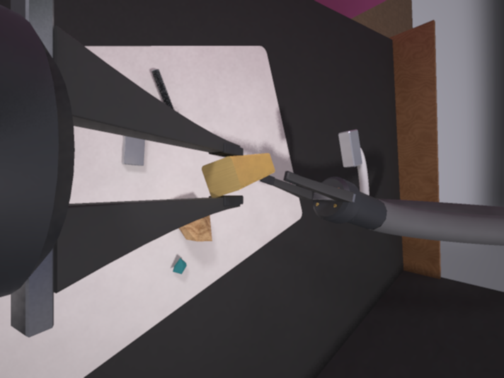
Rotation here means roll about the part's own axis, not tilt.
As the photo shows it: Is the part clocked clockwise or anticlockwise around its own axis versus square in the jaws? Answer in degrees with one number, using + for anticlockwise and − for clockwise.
17
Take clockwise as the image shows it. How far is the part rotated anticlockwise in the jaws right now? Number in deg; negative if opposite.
17
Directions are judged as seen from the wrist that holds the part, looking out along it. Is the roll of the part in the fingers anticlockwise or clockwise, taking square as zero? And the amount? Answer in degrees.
17° anticlockwise
